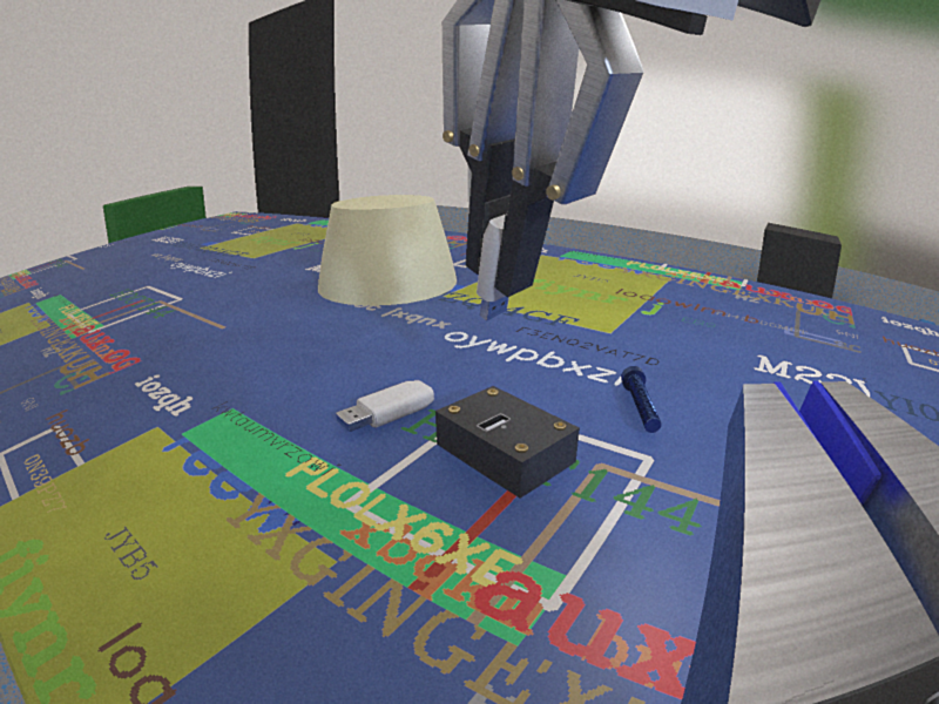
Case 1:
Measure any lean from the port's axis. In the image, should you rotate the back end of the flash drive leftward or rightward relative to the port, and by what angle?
Leftward, 6°
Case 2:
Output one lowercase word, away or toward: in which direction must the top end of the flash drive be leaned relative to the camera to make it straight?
away
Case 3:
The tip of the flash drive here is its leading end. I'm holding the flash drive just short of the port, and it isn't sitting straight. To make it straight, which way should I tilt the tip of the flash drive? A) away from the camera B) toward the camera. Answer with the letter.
B
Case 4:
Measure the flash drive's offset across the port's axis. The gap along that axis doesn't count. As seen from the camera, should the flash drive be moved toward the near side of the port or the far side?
near
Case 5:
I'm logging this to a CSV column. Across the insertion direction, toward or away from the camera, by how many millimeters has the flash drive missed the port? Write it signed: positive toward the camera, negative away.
-34
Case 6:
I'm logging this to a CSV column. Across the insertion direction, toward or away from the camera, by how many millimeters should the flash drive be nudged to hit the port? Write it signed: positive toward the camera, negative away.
34
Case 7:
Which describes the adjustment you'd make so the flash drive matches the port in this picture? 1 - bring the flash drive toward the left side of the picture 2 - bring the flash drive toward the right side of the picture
2
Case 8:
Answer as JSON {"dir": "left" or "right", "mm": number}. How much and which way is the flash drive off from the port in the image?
{"dir": "left", "mm": 1}
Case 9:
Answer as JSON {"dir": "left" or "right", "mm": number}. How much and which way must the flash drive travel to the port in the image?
{"dir": "right", "mm": 1}
